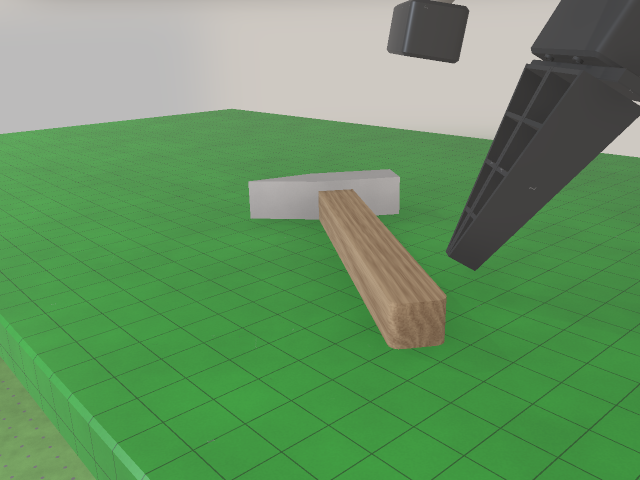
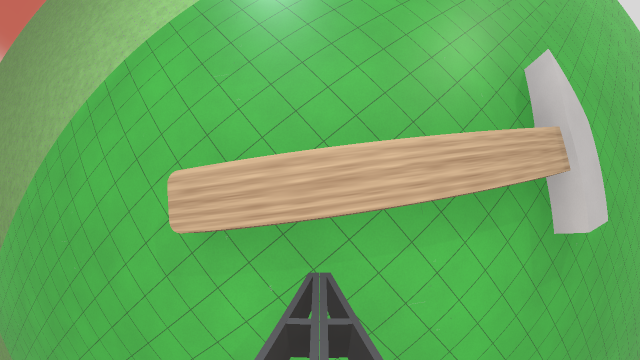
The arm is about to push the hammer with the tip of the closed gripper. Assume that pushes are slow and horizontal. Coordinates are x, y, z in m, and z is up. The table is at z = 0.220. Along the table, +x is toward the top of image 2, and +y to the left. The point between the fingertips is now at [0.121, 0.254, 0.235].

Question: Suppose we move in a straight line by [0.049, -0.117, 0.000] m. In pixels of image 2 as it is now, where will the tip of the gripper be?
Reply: [541, 167]

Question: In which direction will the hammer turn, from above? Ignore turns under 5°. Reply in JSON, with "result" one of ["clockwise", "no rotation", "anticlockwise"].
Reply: {"result": "clockwise"}

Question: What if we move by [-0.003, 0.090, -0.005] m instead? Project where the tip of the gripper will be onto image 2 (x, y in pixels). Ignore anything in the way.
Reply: [134, 273]

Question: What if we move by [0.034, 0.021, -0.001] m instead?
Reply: [265, 199]
